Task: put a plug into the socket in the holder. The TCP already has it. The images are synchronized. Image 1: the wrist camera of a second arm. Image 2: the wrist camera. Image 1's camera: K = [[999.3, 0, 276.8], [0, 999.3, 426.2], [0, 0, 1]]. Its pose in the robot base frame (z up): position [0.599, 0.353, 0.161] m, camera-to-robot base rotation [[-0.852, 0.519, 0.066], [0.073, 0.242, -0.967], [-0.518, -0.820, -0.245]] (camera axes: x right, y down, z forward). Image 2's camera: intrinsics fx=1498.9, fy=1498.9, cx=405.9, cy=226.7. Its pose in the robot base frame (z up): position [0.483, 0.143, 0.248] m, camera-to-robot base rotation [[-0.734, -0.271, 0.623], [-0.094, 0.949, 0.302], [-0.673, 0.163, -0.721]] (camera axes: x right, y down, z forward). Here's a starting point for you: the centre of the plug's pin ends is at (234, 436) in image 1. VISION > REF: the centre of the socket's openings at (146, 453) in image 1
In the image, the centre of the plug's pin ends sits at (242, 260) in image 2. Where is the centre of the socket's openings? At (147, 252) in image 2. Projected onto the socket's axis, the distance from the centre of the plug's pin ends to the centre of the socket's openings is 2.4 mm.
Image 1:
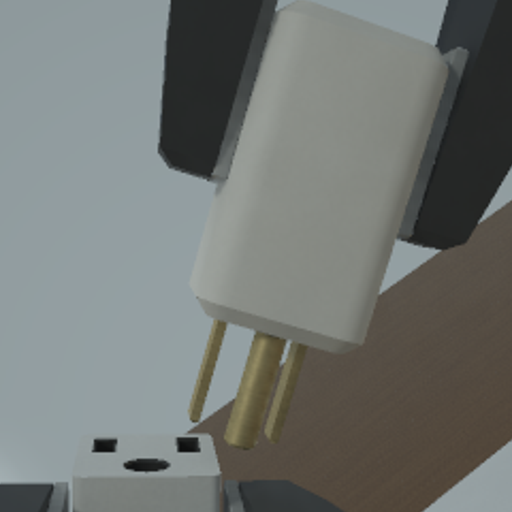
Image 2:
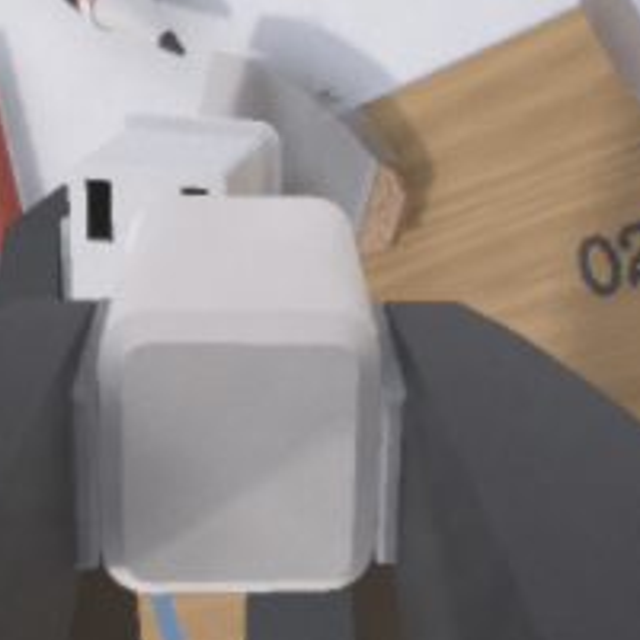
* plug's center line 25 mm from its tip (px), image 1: (282, 276)
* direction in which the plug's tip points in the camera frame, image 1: [-0.29, 0.94, 0.18]
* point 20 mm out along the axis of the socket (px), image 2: (90, 305)
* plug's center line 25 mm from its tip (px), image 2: (241, 328)
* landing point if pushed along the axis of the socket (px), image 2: (247, 255)
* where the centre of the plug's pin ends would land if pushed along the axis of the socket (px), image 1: (234, 451)
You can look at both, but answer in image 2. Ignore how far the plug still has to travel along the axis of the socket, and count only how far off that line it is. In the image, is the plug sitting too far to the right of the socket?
Yes
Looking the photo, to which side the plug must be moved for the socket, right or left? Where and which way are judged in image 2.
Left
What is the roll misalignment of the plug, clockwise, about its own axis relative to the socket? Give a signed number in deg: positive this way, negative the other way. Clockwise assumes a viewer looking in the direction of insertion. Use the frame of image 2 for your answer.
0
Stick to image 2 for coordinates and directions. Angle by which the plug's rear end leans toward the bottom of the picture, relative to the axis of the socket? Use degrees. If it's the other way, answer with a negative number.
-1
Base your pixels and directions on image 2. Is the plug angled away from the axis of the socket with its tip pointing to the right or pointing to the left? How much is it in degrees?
15 deg left
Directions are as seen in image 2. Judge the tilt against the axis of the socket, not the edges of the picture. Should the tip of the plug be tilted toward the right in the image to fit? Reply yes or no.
yes
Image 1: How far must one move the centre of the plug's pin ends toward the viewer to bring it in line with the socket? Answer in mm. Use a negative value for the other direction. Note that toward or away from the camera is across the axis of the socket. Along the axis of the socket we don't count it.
1.6
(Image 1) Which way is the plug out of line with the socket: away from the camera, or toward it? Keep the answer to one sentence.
It is out of line away from the camera.
